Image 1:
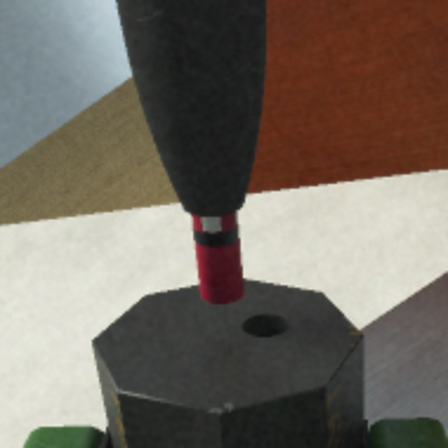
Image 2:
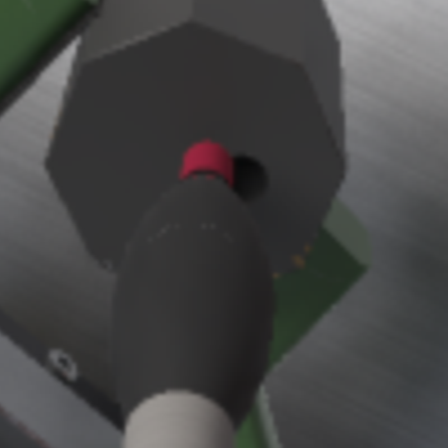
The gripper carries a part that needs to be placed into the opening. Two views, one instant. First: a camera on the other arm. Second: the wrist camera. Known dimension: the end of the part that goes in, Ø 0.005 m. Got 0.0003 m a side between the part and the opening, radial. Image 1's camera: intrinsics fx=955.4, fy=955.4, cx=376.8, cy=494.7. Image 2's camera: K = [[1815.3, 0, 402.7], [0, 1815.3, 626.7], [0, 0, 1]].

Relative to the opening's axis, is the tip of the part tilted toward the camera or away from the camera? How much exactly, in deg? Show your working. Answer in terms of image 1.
Tip at (222, 294)
20 mm back along its center line: (203, 111)
If it were straight, that would be at (204, 112)
The difference has a component of 0.4 px away from the camera
At about 3.1 px/mm, that's 0.4 / 3.1 = 0.1 mm
Its rear end leans asin(0.1 / 20) = 0° that way
Final answer: 0°
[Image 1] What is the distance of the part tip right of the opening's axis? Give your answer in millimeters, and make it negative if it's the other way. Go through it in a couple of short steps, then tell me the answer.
Tip at (222, 294), opening at (265, 325)
Gap along the axis ≈ 4.0 mm
Pushed straight in, it lands at (225, 326)
Its miss has a component of 39.7 px left
Scale that way ≈ 8.7 px/mm
Offset = 39.7 / 8.7 = 4.6 mm
Final answer: -4.6
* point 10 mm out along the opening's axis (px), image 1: (260, 244)
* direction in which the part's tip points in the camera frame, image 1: [0.00, 0.78, 0.62]
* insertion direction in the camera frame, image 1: [-0.01, 0.78, 0.62]
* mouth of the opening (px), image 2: (242, 180)
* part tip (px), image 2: (208, 164)
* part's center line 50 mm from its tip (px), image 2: (182, 416)
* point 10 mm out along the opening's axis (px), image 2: (239, 221)
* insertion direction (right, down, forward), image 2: [-0.05, -0.60, 0.80]
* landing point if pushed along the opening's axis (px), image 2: (209, 149)
